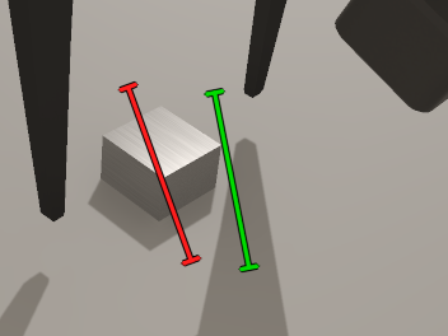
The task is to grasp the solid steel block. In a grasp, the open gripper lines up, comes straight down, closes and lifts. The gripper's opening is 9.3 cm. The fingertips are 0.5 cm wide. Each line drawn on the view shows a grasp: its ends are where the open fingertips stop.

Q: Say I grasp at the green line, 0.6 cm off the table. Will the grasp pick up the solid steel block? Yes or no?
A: No
